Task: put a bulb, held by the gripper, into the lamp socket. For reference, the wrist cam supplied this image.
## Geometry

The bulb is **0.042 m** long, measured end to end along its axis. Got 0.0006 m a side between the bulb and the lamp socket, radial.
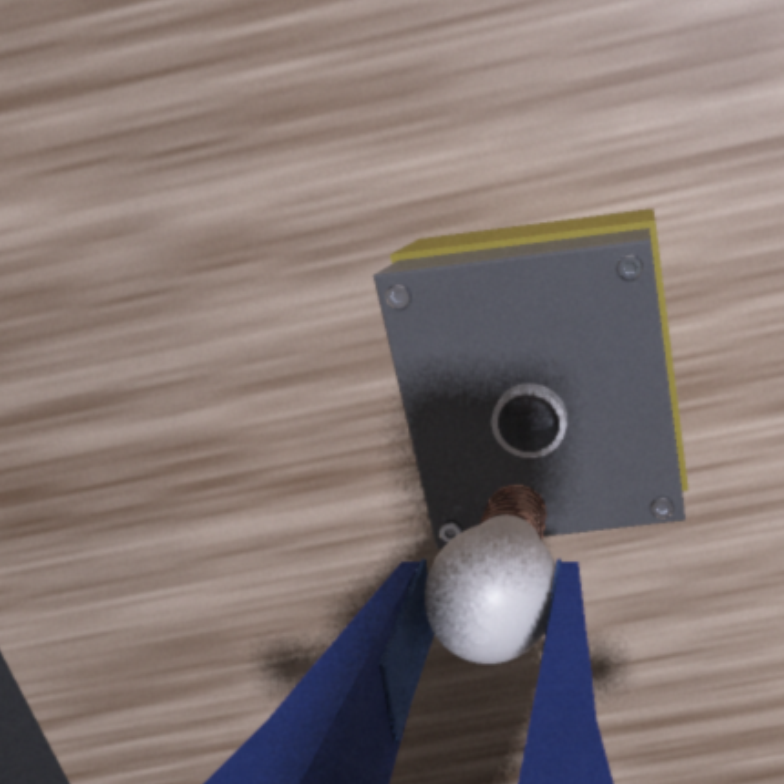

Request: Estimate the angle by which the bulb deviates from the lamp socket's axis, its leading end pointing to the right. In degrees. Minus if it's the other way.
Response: -1

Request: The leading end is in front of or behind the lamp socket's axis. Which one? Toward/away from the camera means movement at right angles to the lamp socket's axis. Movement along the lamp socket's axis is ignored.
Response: behind

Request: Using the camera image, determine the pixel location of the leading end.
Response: (517, 510)

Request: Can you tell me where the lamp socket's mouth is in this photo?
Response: (528, 423)

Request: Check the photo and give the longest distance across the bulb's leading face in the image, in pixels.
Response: 60

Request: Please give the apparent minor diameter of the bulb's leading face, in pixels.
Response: 52

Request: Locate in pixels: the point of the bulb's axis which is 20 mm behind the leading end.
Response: (502, 561)

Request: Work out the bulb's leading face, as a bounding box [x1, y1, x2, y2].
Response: [487, 483, 546, 536]

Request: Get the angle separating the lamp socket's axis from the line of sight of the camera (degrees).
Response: 24

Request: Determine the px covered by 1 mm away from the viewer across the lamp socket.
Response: 3.8

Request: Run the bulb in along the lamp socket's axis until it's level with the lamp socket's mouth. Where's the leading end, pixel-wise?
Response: (528, 475)
